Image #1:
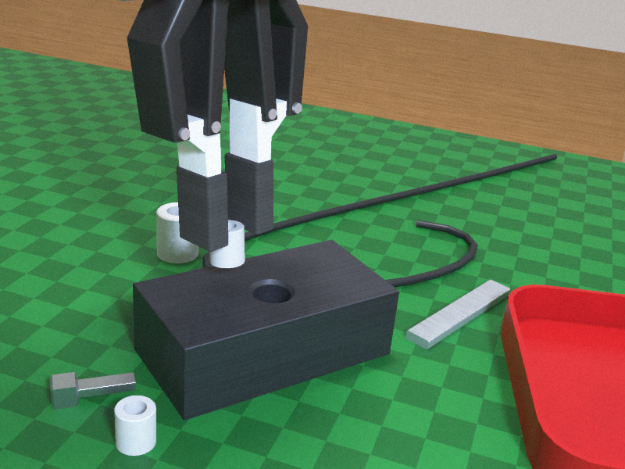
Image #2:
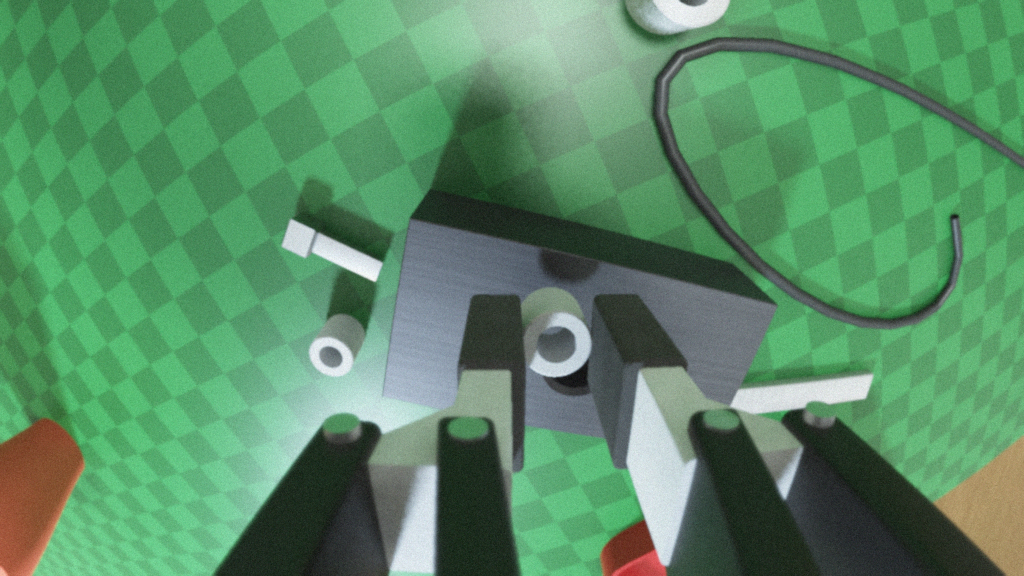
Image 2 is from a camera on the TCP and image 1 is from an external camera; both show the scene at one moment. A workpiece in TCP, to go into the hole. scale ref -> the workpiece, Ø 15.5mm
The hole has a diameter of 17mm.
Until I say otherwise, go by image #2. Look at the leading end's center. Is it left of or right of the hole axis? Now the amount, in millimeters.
4.7 mm left

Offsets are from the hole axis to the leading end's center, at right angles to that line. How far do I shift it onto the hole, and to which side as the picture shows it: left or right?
4.7 mm to the right

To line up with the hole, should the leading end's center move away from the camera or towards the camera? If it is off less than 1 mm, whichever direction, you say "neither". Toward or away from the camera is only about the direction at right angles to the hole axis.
away

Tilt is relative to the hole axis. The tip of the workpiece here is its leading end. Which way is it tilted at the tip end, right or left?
left

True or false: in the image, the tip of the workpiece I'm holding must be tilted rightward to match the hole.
True

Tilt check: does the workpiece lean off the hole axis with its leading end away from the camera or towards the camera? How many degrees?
6° away

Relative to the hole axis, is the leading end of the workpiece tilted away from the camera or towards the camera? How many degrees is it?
6° away
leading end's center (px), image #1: [227, 261]
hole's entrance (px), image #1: [272, 290]
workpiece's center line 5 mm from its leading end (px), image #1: [227, 250]
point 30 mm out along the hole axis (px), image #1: [276, 230]
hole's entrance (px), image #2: [577, 366]
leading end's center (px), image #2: [549, 317]
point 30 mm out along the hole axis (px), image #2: [593, 434]
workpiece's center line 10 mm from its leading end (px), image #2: [553, 333]
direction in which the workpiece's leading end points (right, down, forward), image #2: [-0.01, -0.28, 0.96]
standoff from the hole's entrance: 9.5 mm
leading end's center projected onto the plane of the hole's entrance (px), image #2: [546, 301]
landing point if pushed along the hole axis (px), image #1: [226, 279]
